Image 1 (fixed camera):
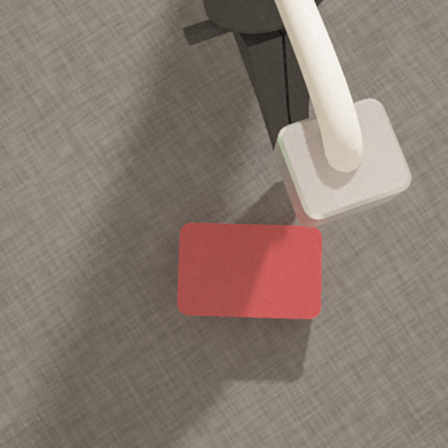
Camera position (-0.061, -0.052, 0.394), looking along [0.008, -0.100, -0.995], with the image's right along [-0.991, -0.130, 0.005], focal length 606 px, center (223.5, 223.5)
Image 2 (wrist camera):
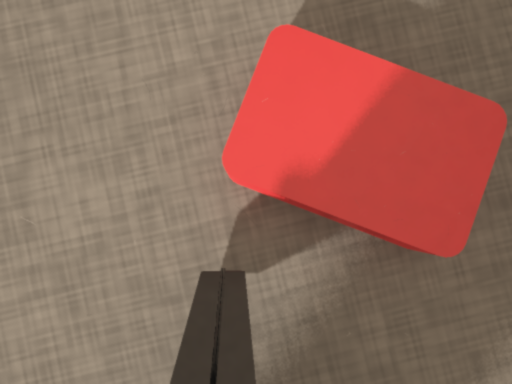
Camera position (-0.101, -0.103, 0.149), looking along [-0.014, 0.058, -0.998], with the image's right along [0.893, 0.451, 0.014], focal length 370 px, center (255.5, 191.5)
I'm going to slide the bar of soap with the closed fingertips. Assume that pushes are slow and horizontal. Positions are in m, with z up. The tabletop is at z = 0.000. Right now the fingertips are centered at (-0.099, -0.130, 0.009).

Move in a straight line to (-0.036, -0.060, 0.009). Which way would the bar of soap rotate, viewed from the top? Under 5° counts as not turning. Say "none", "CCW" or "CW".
CCW
